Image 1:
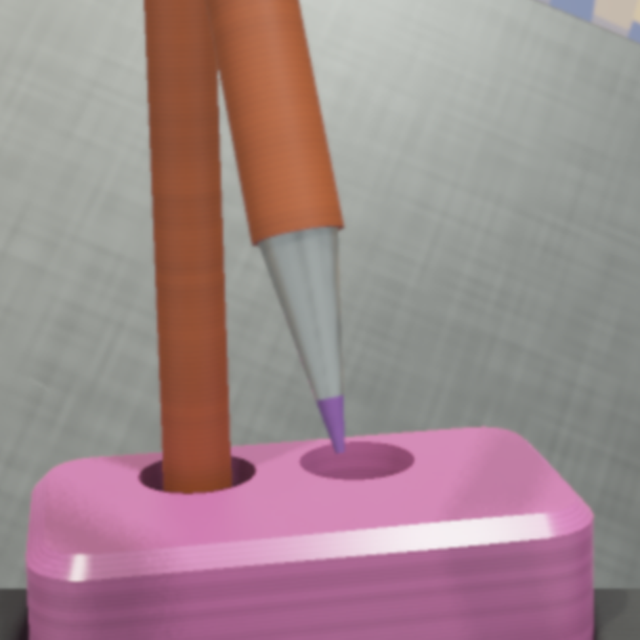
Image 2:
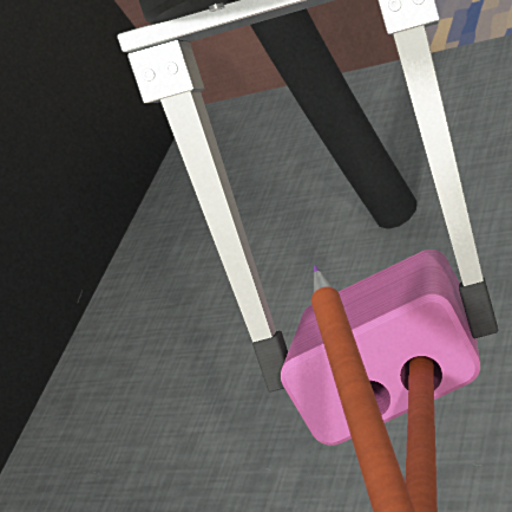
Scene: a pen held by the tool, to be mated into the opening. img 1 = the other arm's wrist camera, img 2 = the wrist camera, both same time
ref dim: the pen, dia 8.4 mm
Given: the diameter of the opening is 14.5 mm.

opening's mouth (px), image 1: (357, 460)
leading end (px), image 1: (340, 452)
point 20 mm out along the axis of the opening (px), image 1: (353, 304)
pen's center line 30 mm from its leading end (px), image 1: (275, 118)
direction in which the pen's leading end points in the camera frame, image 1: [0.20, 0.97, -0.15]
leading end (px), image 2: (315, 266)
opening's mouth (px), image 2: (369, 399)
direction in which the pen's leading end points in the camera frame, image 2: [-0.29, -0.50, 0.81]
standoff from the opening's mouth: 20 mm
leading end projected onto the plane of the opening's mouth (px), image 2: (321, 249)
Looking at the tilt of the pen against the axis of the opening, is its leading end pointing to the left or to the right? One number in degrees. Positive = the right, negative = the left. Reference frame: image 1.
10
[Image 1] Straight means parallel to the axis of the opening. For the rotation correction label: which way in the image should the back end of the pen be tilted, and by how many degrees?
Right, 10°
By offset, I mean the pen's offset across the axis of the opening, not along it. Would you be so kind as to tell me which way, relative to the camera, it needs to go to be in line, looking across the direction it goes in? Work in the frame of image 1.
Away from the camera
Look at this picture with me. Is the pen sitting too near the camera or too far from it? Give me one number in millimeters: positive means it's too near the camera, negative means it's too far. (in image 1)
+55 mm
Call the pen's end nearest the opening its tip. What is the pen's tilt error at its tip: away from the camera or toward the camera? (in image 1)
The tip is off by 18° toward the camera.
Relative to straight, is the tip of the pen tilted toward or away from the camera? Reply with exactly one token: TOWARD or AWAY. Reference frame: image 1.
TOWARD
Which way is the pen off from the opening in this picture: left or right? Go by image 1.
left
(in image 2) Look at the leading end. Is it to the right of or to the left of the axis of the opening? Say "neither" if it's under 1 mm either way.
left
